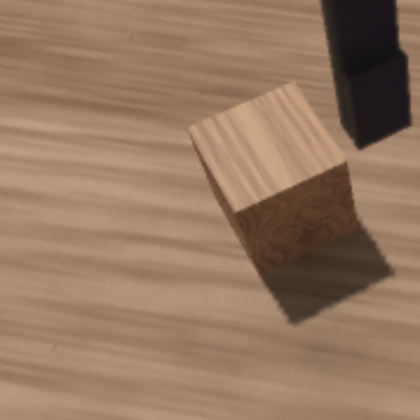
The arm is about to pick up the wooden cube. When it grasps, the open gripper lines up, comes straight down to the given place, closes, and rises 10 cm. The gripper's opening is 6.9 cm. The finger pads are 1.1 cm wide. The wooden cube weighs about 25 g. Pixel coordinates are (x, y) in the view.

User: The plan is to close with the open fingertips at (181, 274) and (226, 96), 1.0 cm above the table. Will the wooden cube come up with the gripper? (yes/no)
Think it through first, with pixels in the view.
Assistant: Way in: clear.
The fingers overlap it by 2.4 cm from their tips.
They meet a corner or a slope.
That's too steep for friction to hold.
Answer: no
